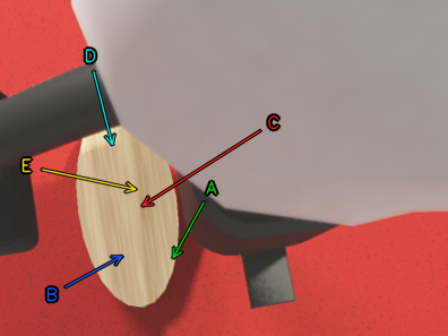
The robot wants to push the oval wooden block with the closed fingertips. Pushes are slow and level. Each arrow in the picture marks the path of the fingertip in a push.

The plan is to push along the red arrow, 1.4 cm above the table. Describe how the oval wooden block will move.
It slides along with almost no turn.

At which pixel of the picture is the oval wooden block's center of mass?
[128, 210]

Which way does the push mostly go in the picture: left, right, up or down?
left

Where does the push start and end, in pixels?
From [260, 130] to [142, 205]
